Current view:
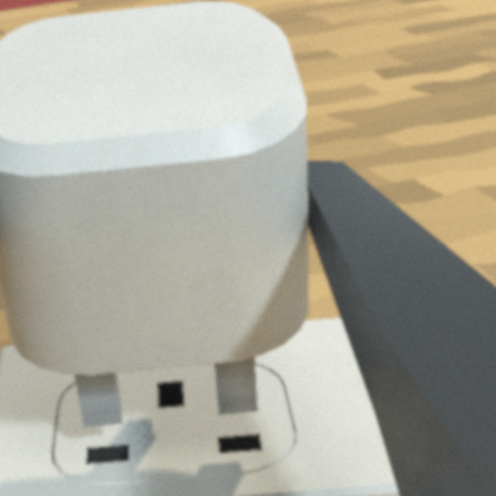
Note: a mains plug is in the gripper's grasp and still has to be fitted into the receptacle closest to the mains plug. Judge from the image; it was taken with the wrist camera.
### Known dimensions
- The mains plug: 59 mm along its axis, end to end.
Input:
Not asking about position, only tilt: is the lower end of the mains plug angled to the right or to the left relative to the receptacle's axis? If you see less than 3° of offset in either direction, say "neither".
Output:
neither

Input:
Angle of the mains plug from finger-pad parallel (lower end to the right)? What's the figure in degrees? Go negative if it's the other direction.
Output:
6

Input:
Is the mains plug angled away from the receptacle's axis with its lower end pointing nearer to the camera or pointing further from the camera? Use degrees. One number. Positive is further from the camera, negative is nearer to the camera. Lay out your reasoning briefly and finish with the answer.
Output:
If it were straight, the mains plug would be seen about 59° from end-on
It's seen about 46° from end-on
Its rear end leans 59 - 46 = 13° nearer to the camera, so its lower end points further from the camera
=> 13

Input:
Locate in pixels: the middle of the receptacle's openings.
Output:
[171, 417]

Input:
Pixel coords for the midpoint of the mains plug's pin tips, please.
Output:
[167, 371]

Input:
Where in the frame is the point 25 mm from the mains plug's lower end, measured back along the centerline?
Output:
[153, 257]

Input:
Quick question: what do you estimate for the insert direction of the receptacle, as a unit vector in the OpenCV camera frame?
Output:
[0.10, 0.93, 0.36]

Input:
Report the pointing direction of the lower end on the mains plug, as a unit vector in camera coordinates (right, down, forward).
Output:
[0.10, 0.82, 0.56]

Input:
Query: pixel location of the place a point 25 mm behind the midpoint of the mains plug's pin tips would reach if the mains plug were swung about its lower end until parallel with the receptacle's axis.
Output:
[153, 238]

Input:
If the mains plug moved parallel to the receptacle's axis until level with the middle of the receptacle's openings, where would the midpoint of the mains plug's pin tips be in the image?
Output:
[171, 417]

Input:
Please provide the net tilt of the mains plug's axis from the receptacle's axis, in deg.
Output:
13
